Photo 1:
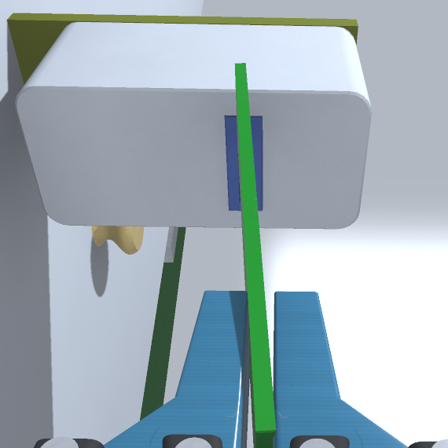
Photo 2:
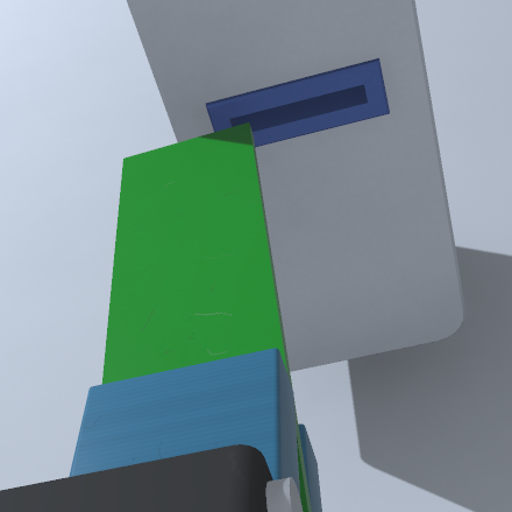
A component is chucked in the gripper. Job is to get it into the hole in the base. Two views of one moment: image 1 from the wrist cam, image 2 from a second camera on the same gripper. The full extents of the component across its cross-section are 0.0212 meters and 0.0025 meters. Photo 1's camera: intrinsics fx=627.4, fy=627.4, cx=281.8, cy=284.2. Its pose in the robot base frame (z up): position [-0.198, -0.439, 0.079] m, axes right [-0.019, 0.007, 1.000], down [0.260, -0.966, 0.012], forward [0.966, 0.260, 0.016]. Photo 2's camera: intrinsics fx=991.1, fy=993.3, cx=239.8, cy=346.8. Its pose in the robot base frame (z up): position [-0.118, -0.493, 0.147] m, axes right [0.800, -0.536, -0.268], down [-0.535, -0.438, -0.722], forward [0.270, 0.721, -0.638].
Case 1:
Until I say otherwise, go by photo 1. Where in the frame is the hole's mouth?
(244, 167)
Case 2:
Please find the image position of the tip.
(241, 104)
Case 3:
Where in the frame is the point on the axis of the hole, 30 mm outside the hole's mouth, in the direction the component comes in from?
(239, 237)
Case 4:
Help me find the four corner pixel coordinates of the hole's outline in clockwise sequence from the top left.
(237, 129), (250, 129), (251, 202), (239, 202)
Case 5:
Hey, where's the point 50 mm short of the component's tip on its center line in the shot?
(250, 243)
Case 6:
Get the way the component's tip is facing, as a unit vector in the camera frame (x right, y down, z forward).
[-0.08, -0.71, 0.70]
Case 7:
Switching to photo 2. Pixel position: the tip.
(188, 146)
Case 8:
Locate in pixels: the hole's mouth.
(298, 110)
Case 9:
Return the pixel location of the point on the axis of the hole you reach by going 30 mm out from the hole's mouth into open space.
(309, 216)
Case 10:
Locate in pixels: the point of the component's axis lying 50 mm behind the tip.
(192, 322)
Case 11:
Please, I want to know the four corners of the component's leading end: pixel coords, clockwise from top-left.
(123, 157), (249, 121), (253, 135), (128, 171)
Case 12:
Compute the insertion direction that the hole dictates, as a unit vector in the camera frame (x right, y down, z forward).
[-0.01, -0.66, 0.75]
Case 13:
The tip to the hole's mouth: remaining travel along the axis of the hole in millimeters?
2.0 mm
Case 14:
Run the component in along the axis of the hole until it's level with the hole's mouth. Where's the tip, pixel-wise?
(188, 140)
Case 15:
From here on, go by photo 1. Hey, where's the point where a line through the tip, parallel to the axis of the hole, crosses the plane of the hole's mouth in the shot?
(241, 101)
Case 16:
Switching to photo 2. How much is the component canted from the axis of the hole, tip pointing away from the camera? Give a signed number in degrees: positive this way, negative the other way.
5
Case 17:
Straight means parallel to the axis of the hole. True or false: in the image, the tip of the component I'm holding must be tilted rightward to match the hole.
True
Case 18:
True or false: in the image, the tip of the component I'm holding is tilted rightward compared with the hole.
False
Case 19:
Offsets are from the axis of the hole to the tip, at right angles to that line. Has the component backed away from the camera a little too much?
Yes
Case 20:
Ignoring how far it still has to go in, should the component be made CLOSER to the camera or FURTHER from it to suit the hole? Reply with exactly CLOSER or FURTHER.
CLOSER
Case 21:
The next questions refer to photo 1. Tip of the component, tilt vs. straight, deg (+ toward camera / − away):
3°
